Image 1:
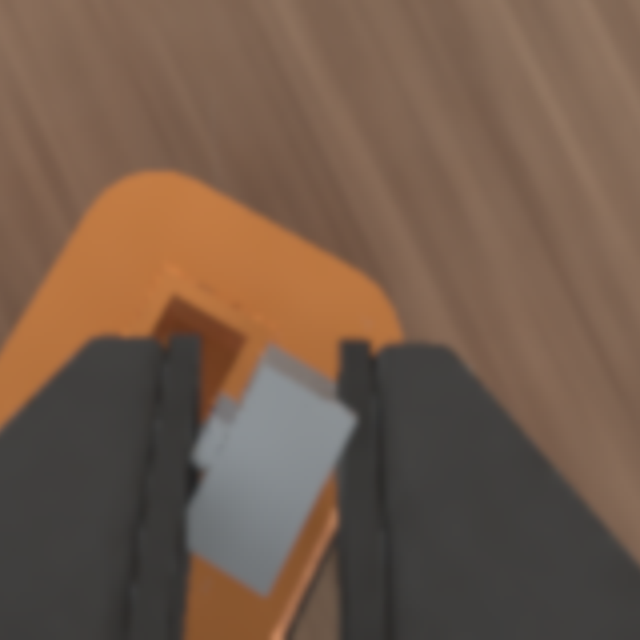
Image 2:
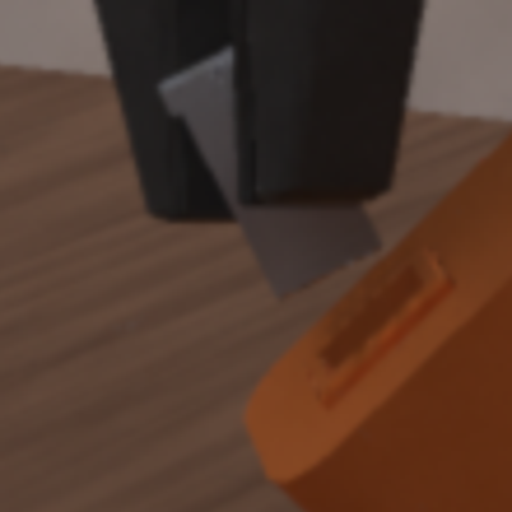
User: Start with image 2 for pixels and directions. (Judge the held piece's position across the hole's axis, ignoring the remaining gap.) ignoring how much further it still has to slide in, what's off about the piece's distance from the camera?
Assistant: it's too far

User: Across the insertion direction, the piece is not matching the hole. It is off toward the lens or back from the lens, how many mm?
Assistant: Back from the lens, 8 mm.

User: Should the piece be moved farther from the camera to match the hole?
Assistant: No

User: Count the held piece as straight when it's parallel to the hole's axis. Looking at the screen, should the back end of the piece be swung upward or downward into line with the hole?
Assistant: downward

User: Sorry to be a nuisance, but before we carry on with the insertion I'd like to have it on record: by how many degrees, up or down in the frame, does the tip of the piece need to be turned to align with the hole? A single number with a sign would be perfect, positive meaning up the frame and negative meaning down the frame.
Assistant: +19°

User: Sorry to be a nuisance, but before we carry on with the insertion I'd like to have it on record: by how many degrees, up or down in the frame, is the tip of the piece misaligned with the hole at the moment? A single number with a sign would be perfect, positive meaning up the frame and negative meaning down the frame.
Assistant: -19°
